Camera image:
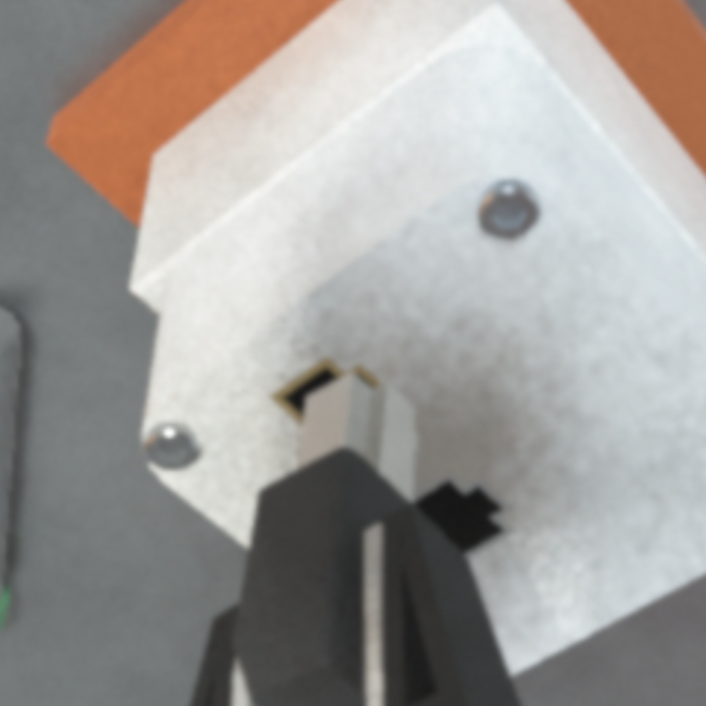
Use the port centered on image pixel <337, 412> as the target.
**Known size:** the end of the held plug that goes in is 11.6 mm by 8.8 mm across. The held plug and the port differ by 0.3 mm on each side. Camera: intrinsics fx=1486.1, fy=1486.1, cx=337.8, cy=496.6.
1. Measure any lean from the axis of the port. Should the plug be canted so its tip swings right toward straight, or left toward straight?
Left

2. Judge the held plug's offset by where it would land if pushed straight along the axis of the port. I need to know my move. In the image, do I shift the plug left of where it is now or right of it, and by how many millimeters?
Left of it, 3.0 mm

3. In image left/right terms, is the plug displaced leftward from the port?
No

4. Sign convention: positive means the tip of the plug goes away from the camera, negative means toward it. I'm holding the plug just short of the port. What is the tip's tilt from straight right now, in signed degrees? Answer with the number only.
-3.8

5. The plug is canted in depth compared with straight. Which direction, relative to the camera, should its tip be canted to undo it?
Away from the camera

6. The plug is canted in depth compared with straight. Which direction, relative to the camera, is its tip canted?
Toward the camera

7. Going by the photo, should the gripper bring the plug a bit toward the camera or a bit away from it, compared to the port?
A bit away from the camera, 8.4 mm.

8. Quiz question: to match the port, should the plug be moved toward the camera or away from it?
Away from it
